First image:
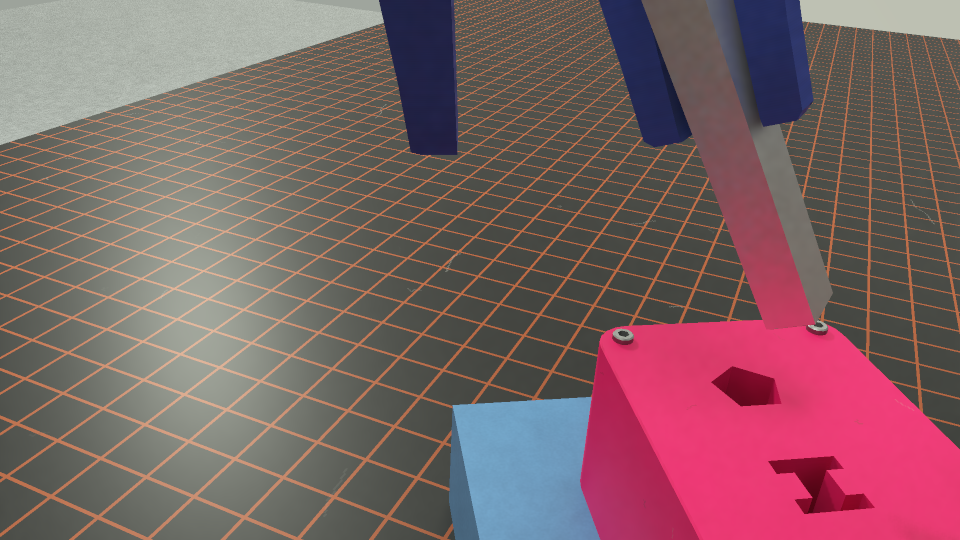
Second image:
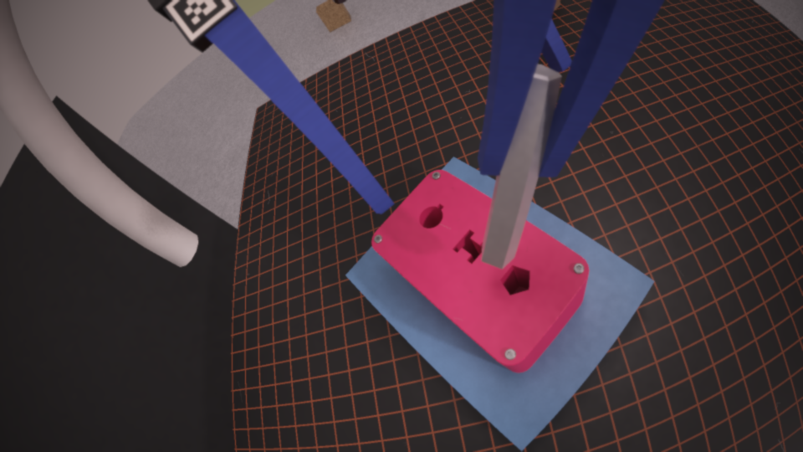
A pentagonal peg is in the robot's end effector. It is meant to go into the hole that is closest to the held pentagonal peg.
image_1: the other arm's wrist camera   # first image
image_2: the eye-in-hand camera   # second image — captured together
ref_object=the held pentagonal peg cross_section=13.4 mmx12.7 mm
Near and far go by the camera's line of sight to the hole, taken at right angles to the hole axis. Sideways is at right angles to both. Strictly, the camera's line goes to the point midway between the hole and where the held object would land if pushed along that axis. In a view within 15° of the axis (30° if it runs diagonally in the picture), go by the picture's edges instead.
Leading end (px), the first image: (794, 309)
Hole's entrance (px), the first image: (747, 386)
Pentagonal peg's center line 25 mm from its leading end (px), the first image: (754, 196)
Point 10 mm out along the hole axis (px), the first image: (758, 344)
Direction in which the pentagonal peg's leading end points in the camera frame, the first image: [0.44, 0.77, 0.46]
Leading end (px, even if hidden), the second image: (496, 256)
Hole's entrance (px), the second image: (516, 280)
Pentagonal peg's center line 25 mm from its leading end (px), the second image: (509, 205)
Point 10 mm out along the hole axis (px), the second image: (513, 272)
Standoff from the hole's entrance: 21.4 mm
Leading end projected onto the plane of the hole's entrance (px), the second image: (504, 275)
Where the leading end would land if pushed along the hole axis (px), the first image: (768, 404)
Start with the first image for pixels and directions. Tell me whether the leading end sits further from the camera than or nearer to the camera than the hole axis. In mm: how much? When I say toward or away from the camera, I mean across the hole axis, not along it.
3.8 mm nearer
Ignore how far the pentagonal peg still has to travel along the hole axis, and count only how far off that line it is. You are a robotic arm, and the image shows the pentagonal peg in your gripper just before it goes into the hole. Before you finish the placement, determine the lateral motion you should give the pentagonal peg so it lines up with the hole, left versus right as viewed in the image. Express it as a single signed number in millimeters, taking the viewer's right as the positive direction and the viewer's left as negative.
-4.4 mm
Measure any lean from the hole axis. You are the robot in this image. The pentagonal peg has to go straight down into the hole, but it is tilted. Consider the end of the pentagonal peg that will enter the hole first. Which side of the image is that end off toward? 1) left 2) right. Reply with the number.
2
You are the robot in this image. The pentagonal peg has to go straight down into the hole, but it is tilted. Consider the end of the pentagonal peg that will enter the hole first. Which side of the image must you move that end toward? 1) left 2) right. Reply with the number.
1
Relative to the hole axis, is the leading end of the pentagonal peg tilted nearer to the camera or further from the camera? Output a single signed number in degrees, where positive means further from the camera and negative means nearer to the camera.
16
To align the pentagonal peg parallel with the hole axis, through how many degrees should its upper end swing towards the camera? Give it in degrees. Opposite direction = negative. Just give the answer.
-16
